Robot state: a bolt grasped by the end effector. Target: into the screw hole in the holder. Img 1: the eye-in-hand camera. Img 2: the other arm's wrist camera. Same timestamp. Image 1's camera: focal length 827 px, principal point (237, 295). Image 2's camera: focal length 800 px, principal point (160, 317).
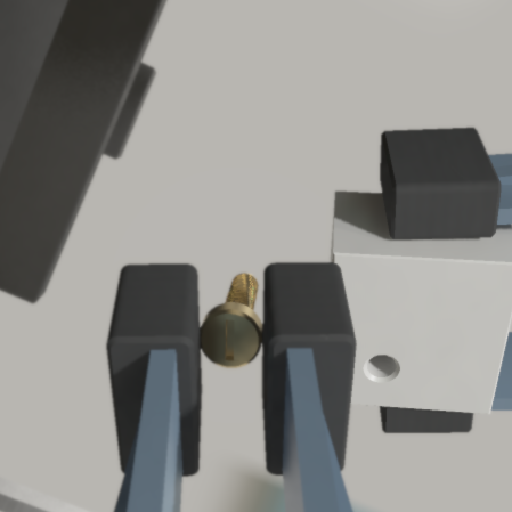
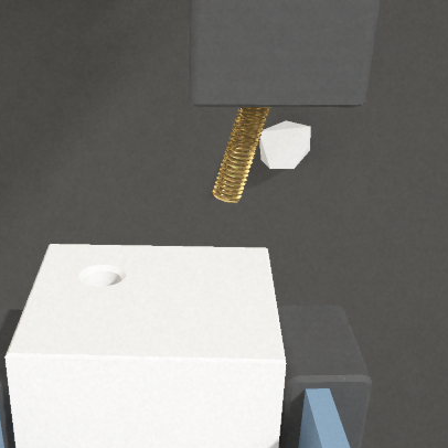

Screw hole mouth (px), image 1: (381, 368)
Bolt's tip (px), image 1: (244, 285)
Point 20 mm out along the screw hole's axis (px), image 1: (386, 465)
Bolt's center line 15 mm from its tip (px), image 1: (234, 324)
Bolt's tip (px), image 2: (225, 196)
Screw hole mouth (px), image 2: (102, 275)
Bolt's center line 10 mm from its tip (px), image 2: (248, 127)
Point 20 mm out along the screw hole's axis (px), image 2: (94, 103)
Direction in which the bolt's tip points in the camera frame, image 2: [-0.25, 0.82, 0.51]
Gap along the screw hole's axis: 1.7 mm
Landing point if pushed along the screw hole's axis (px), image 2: (225, 208)
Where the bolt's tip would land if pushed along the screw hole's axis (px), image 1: (246, 278)
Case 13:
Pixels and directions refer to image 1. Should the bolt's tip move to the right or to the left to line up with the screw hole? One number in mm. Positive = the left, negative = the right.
-20.5
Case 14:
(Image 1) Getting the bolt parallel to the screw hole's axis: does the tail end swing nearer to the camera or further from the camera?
Further
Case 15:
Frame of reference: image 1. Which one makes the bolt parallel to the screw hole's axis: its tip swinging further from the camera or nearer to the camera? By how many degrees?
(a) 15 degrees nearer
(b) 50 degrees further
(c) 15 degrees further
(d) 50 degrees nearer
a
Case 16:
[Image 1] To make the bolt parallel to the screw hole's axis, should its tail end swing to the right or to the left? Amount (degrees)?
1 degree left
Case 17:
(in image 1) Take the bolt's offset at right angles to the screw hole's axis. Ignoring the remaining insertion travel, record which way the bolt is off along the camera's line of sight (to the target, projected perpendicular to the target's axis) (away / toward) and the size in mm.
Toward, 14.8 mm
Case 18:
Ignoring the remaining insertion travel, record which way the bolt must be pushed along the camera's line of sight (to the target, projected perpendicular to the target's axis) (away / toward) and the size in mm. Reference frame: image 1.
Away, 14.8 mm
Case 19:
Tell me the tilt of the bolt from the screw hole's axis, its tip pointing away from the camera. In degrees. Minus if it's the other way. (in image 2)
1
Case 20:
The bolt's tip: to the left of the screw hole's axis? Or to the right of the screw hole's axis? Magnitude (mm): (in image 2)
15.4 mm right
